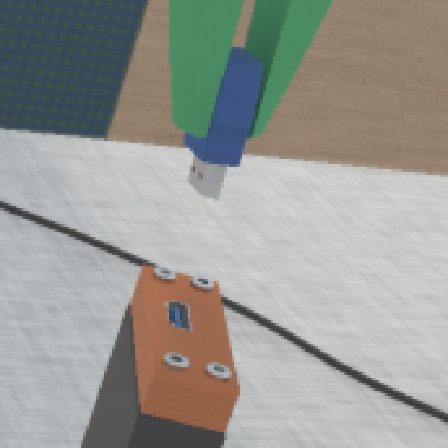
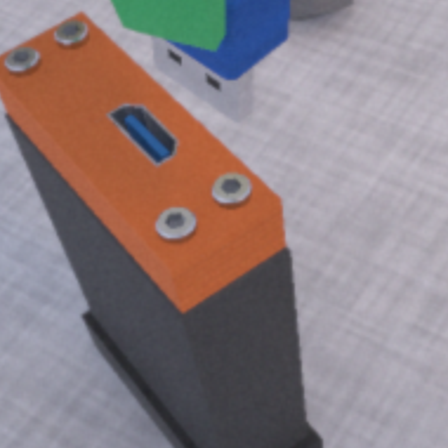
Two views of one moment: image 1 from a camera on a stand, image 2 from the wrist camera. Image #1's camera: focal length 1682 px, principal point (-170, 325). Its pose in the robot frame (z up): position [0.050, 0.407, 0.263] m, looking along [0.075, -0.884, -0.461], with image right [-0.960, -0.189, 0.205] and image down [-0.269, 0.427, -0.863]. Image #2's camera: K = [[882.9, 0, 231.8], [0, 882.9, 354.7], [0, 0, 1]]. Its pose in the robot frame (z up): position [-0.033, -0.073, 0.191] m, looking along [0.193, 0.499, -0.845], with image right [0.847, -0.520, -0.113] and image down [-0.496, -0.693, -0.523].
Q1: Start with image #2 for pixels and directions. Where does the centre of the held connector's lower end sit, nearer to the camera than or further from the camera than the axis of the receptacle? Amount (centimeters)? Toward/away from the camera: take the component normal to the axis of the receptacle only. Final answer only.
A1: nearer, 2.12 cm
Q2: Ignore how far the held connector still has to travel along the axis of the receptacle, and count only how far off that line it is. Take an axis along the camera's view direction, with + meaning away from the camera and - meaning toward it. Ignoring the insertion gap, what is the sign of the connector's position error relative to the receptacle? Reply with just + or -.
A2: -
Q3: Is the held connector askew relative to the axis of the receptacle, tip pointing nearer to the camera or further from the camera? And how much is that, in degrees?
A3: further, 4°
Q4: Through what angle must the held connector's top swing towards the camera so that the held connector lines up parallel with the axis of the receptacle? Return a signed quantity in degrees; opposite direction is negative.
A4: -4
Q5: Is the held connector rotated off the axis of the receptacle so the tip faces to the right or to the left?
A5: left
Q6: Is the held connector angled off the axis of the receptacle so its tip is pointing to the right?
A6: no
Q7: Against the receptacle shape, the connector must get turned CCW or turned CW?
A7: CW
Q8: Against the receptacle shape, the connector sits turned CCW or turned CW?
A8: CCW
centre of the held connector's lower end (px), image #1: (201, 189)
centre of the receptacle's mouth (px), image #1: (178, 314)
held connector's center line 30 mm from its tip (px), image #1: (231, 72)
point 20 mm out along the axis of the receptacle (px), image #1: (203, 242)
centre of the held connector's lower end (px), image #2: (208, 86)
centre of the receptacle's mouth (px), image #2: (145, 131)
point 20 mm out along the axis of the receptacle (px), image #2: (117, 25)
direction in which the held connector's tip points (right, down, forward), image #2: [0.01, 0.49, 0.87]
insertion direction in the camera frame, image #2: [0.11, 0.52, 0.84]
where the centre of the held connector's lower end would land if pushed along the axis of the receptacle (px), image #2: (231, 216)
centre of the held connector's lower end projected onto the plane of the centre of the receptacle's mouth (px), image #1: (172, 274)
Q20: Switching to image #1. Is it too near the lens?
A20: No
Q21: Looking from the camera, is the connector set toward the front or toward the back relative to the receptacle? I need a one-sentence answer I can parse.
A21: It is set toward the back.
